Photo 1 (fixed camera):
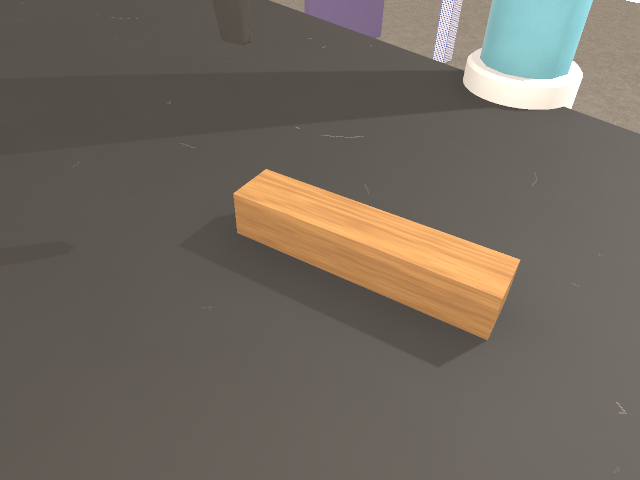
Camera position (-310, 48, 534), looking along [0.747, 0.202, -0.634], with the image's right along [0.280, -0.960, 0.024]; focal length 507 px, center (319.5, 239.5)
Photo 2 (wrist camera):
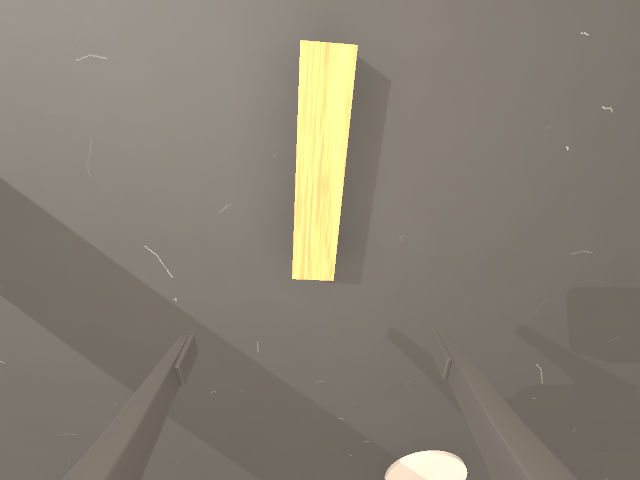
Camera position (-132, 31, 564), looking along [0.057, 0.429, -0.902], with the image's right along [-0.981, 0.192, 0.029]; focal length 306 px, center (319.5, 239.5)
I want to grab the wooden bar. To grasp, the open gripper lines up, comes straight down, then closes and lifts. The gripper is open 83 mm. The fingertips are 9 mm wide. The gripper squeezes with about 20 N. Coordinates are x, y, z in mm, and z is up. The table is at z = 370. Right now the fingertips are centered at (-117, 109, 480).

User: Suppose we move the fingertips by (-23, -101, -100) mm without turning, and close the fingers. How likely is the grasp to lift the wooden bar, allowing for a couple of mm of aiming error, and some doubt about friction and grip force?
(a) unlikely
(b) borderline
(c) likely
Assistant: b

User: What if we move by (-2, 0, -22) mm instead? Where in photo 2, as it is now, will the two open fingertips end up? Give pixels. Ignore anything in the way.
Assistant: (219, 303) and (415, 298)

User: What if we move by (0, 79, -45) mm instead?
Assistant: (270, 386) and (408, 382)

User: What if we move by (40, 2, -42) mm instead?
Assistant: (148, 296) and (318, 292)

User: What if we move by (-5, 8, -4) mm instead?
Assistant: (221, 349) and (441, 343)
